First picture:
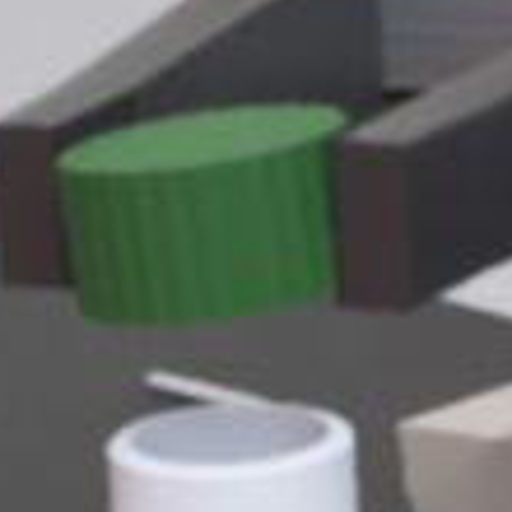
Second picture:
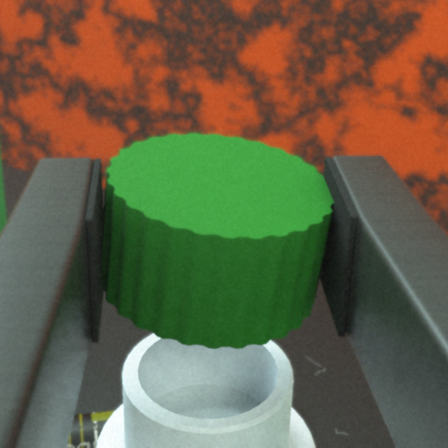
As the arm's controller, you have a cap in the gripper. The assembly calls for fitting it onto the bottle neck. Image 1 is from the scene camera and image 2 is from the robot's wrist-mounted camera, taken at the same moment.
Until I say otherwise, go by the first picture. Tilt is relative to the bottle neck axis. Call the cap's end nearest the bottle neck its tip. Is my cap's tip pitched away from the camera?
No.
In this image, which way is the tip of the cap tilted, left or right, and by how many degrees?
Right, 5.1 degrees
